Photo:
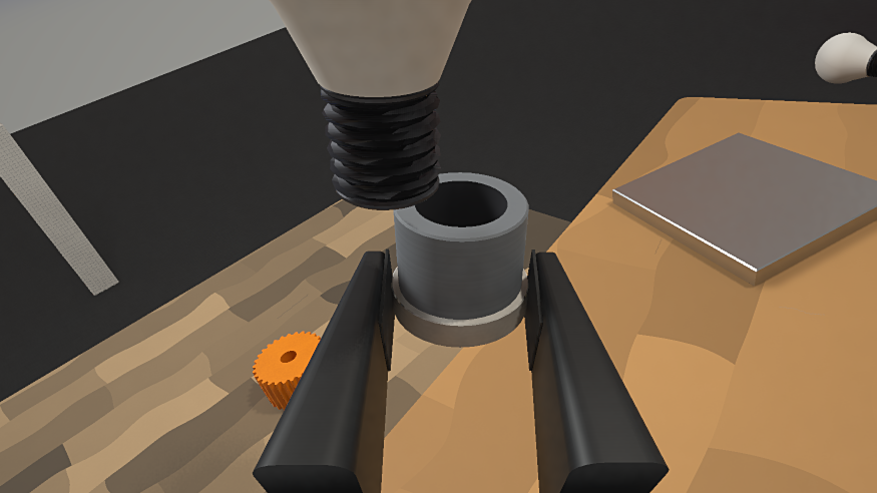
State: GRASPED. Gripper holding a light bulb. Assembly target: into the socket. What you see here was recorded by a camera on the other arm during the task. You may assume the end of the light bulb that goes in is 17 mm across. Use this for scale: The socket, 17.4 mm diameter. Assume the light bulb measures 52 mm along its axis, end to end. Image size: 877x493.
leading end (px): (387, 185)
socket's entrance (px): (461, 202)
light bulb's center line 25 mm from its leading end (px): (374, 13)
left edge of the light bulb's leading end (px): (338, 186)
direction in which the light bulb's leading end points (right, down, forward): [-0.02, 0.79, 0.62]
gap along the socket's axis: 10.0 mm
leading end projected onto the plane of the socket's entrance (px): (391, 238)

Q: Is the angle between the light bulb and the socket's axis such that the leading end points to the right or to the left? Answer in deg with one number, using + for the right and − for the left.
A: 0.0

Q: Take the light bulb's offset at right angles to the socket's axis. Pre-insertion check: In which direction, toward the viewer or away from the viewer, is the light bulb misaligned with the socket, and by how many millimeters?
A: Toward the viewer, 11.8 mm

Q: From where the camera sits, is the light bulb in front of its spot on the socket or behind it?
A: in front
